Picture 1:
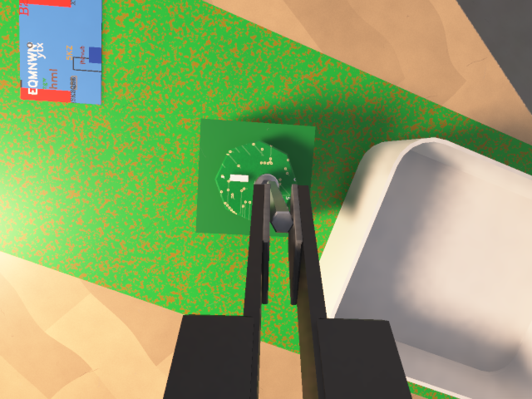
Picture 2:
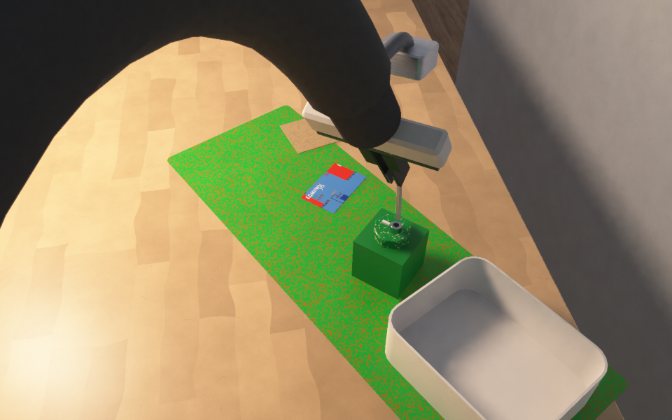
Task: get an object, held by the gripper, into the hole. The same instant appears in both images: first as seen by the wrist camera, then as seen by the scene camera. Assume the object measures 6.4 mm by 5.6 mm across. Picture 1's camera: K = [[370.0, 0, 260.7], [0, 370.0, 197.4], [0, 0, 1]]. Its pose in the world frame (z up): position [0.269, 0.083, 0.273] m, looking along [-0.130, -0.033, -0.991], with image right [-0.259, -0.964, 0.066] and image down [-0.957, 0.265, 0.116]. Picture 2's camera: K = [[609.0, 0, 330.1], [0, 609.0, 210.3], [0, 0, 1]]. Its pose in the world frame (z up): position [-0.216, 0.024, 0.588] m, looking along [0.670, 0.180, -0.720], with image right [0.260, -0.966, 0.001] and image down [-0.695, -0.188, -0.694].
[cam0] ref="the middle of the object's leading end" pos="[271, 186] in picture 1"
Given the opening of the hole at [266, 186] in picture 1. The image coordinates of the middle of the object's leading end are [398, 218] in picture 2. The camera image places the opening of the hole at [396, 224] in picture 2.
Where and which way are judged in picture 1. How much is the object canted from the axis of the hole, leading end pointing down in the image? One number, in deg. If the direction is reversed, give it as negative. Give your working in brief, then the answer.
Leading end at [271, 186]
50 mm back along its center line: [276, 202]
If it were straight, that would be at [284, 199]
The difference has a component of 3.3 px down in the image
At about 2.86 px/mm, that's 3.3 / 2.86 = 1.2 mm
Its tail end leans asin(1.2 / 50) = 1° that way, so its leading end points up in the image
Final answer: -1
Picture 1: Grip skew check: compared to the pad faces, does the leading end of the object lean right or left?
Left
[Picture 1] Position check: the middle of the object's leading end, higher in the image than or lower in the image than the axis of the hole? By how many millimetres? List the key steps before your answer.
Leading end at [271, 186], hole at [266, 186]
Gap along the axis ≈ 10.8 mm
Pushed straight in, it lands at [269, 184]
Its miss has a component of 1.3 px up in the image
Scale that way ≈ 1.96 px/mm
Offset = 1.3 / 1.96 = 0.7 mm
Final answer: 0.7 mm higher
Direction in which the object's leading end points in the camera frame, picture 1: [-0.01, -0.14, 0.99]
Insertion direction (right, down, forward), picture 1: [-0.07, -0.12, 0.99]
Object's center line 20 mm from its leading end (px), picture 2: [398, 205]
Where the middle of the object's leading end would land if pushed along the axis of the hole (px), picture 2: [397, 225]
